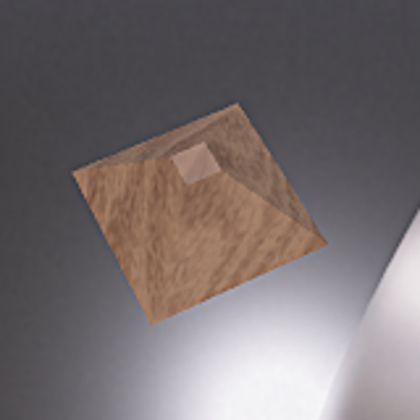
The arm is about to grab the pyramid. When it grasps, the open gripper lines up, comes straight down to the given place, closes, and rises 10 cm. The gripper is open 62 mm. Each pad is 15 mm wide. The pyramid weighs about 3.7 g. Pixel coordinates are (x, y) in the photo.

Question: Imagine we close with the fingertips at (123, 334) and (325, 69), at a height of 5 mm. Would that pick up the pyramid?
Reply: No.
